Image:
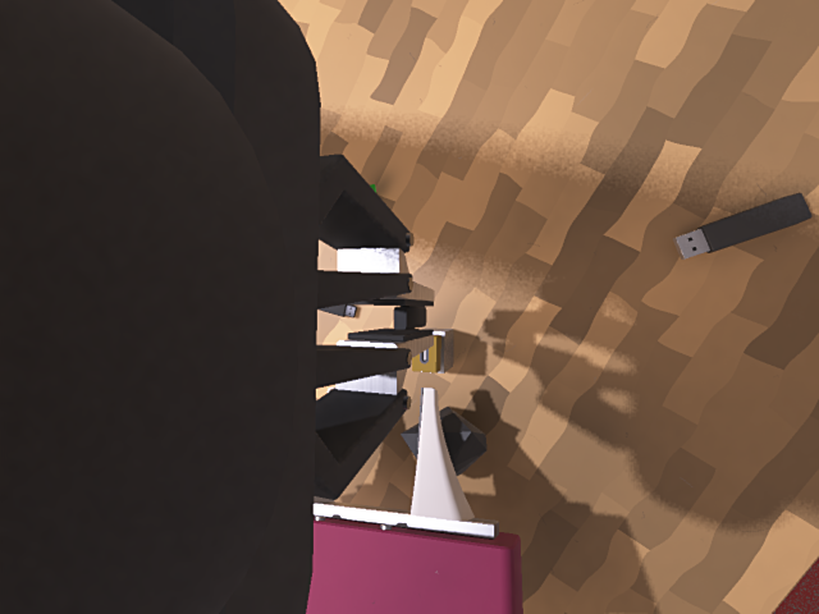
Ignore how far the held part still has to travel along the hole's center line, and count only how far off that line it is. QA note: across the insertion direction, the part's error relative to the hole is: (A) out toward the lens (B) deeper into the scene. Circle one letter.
A

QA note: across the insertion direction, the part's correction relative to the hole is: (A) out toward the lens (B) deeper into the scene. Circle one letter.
B

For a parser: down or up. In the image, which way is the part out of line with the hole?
up

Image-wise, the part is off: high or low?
High

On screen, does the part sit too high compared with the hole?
Yes
